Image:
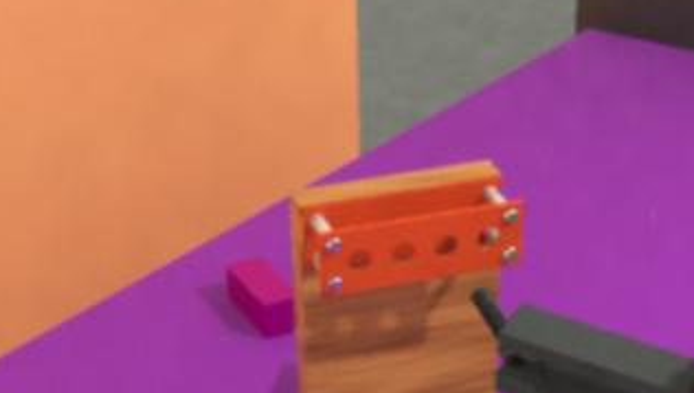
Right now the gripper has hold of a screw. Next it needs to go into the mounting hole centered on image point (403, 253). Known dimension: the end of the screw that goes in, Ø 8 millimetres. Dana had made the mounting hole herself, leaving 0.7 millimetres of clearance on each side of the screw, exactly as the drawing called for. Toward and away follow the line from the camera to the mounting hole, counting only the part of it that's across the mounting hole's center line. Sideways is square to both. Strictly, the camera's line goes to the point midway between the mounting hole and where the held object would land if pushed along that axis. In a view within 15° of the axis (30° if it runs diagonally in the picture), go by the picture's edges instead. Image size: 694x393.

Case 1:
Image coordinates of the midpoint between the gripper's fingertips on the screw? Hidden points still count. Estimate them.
(506, 346)
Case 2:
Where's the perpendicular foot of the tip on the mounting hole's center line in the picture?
(411, 264)
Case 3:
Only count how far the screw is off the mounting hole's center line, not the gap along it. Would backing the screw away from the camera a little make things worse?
Yes
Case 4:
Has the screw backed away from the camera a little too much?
Yes
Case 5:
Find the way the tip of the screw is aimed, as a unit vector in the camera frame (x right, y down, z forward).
[-0.33, -0.57, 0.75]
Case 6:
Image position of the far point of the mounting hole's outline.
(410, 261)
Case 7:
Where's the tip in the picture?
(480, 294)
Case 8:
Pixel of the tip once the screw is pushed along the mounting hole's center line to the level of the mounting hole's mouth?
(471, 283)
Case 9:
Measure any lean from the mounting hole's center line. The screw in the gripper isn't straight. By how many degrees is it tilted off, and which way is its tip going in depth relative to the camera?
7°, tip toward the camera
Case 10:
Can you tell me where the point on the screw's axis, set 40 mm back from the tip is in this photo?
(520, 357)
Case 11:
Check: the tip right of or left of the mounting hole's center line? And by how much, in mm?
right, 13 mm
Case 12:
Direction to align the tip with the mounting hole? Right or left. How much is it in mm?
left, 13 mm
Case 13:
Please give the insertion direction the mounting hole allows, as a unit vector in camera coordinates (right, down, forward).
[-0.32, -0.46, 0.83]
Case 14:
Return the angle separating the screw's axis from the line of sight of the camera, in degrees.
43°
